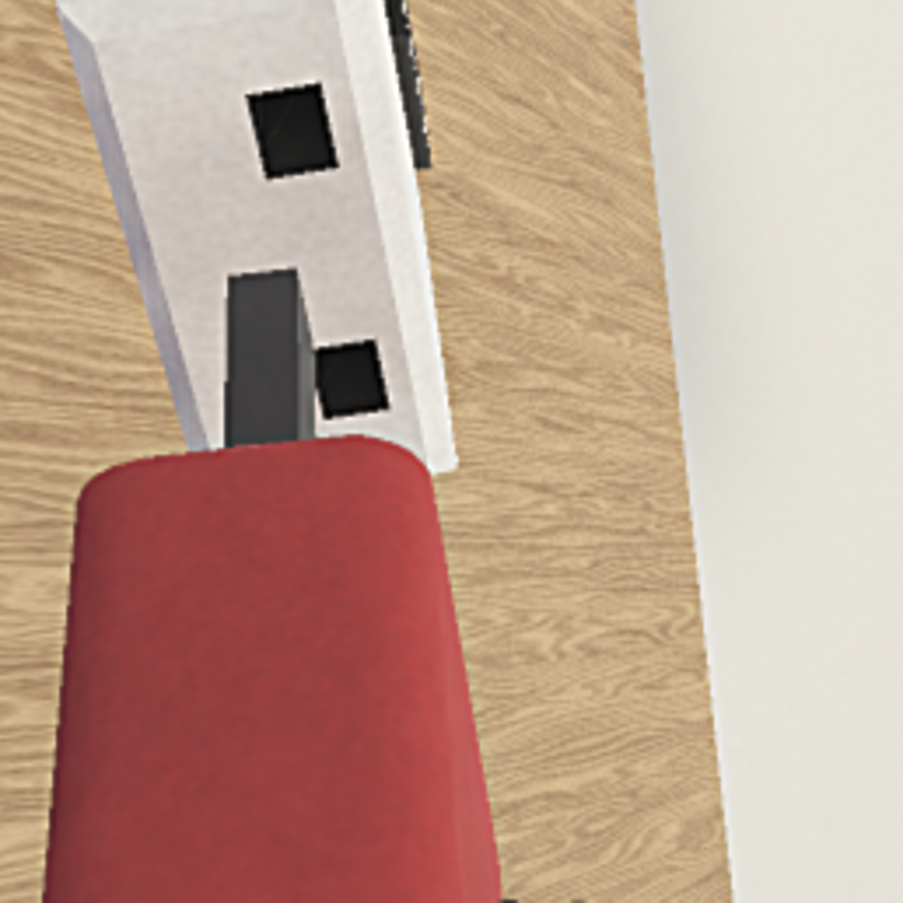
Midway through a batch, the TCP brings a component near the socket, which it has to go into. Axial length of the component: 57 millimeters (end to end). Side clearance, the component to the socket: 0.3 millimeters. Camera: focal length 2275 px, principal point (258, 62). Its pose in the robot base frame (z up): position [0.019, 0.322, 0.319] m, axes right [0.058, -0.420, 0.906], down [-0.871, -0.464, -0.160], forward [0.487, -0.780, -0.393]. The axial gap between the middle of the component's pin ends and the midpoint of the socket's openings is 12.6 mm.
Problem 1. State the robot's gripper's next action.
Tilt the component's tail end 2° right, pivoting on its tip. Shift the component 2.2 mm right and 2.3 mm to the near side. Then guide it straight in.
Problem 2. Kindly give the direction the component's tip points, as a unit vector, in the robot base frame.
[0.92, -0.33, -0.21]
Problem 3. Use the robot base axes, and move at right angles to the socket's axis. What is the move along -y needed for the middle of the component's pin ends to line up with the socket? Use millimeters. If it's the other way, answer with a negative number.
-1.2
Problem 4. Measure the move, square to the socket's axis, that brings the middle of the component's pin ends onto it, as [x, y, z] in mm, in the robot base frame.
[1.1, 1.2, 2.7]
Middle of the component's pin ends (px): (300, 434)
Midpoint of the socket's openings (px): (322, 261)
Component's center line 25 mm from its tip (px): (305, 797)
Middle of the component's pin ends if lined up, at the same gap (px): (334, 405)
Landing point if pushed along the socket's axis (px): (290, 290)
